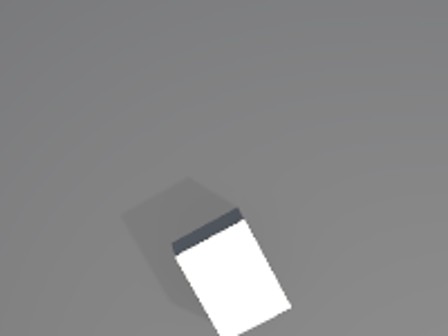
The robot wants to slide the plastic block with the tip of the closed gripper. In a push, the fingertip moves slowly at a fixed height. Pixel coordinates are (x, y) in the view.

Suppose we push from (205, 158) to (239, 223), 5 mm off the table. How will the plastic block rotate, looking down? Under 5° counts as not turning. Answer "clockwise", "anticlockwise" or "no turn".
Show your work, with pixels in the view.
In the view, it goes mostly down.
The center of mass is at (230, 275).
The push's line passes right of the center of mass.
Pushing down, right of the center of mass, turns it clockwise.
Answer: clockwise
